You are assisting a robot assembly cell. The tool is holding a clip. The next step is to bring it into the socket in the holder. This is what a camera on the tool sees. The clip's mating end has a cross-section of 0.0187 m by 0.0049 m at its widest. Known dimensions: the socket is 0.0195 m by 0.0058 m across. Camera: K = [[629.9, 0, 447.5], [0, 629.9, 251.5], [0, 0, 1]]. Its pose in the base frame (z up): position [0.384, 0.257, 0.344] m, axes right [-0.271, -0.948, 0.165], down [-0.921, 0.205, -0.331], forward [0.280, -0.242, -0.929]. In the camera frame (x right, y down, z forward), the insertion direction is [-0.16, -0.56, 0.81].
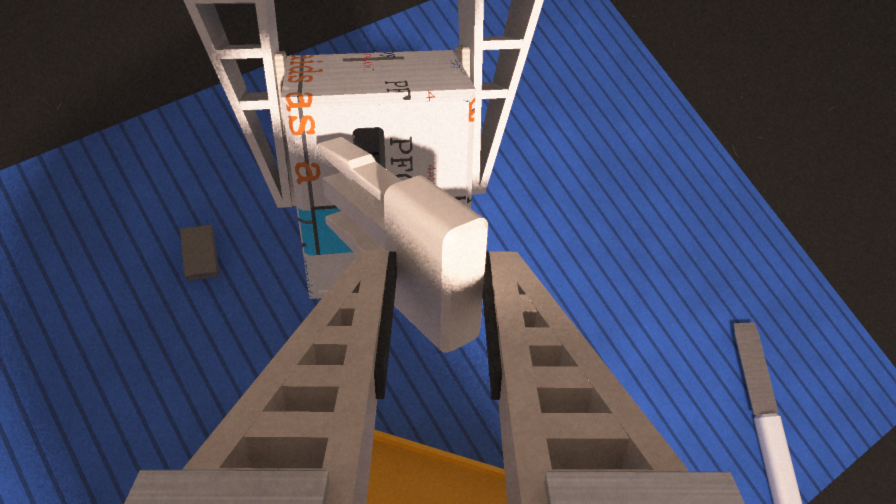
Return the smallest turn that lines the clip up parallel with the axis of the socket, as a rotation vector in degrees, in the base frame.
[-16, 3, -23]

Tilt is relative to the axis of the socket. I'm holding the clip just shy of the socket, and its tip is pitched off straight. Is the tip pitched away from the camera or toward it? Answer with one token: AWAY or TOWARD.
TOWARD

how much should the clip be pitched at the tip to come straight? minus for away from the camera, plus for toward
-2°

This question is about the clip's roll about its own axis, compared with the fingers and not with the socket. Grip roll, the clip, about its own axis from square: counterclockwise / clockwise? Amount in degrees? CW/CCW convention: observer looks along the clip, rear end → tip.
clockwise, 1 deg

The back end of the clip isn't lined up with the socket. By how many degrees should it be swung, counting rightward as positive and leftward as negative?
-28°

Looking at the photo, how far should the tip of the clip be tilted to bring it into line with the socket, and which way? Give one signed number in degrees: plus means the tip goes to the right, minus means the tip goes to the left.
28°

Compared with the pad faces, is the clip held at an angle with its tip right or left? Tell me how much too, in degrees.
left, 37 deg

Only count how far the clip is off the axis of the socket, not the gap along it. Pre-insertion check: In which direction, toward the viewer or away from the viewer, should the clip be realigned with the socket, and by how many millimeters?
Away from the viewer, 1.3 mm

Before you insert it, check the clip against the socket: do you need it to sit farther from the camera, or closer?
Farther
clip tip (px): (334, 182)
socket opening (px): (370, 175)
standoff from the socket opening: 4.2 mm
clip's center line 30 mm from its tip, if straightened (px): (337, 280)
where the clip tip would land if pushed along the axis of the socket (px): (333, 171)
